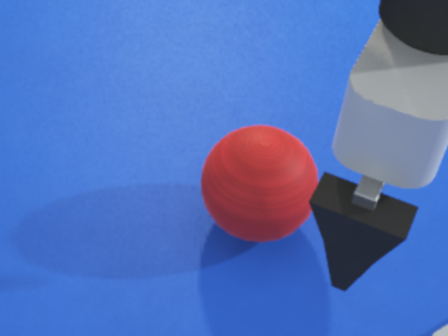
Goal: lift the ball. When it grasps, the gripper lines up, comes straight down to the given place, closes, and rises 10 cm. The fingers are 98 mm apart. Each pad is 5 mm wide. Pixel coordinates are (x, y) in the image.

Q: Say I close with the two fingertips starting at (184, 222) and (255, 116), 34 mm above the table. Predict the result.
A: It slips out as the fingers close.
